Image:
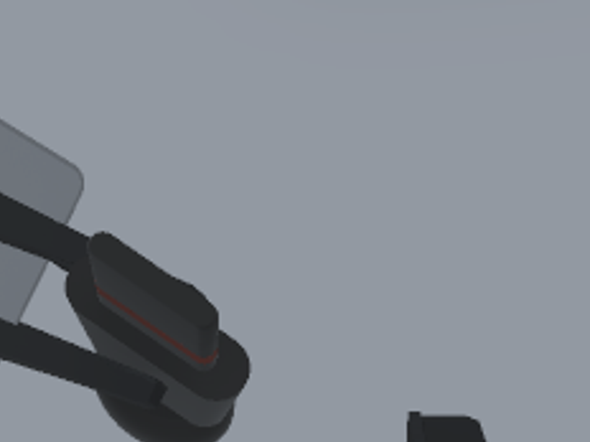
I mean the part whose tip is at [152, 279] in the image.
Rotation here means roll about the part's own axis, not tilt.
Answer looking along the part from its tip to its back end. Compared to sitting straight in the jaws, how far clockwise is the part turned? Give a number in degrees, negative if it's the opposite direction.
10
